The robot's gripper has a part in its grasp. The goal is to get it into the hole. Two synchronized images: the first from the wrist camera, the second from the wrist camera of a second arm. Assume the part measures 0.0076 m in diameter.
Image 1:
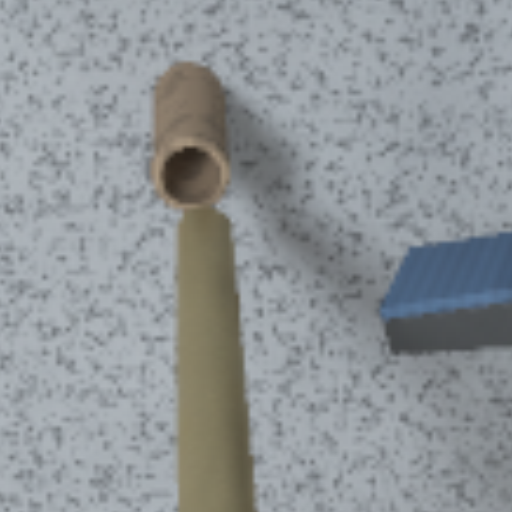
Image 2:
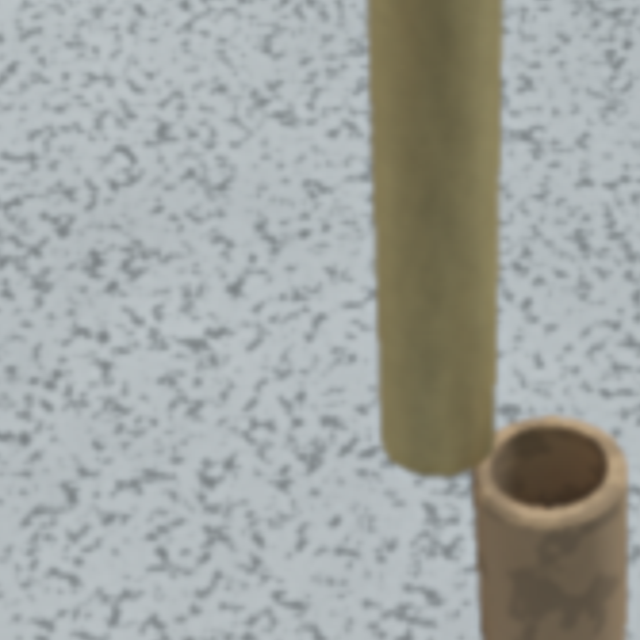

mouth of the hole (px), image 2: (549, 466)

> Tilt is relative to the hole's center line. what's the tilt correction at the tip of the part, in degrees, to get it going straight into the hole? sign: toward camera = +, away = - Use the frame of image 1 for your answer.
+2.8°

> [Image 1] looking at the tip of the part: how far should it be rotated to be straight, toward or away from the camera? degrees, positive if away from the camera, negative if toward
-2.8°
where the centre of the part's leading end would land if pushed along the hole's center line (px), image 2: (440, 463)
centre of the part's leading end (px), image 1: (204, 233)
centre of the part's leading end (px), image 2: (438, 436)
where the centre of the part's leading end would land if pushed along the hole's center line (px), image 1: (203, 226)
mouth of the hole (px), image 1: (190, 176)
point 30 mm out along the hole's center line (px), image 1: (193, 267)

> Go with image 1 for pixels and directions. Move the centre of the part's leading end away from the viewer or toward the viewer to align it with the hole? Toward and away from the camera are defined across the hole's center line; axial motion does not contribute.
toward
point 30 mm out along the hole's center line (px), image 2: (539, 97)
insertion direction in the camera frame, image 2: [0.03, 0.67, 0.74]
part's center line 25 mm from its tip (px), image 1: (207, 303)

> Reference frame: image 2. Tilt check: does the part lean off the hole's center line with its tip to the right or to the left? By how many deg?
2.7° left

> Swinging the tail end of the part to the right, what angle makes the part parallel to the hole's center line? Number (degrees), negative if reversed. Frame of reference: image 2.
-2.7

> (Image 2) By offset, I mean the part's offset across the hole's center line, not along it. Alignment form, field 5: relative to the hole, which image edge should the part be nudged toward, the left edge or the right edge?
Right edge

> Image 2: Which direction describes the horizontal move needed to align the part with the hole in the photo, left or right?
Right
